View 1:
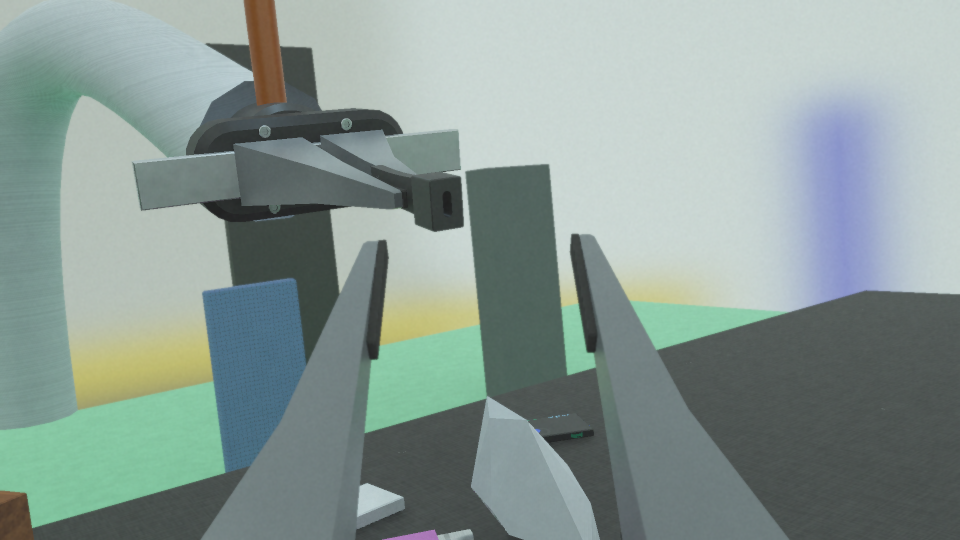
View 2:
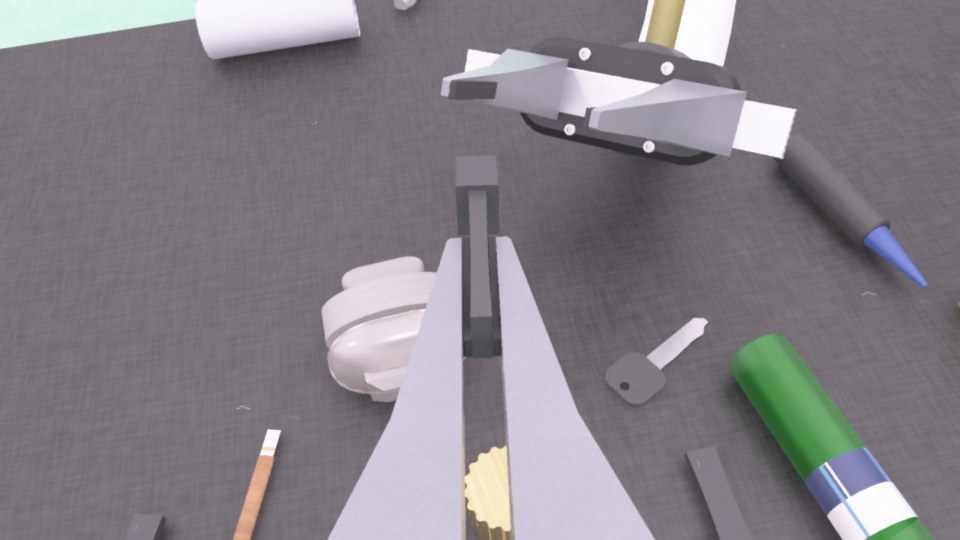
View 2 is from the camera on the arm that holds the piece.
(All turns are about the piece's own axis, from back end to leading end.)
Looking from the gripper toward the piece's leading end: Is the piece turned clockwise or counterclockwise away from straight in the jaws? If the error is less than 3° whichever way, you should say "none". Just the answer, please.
none
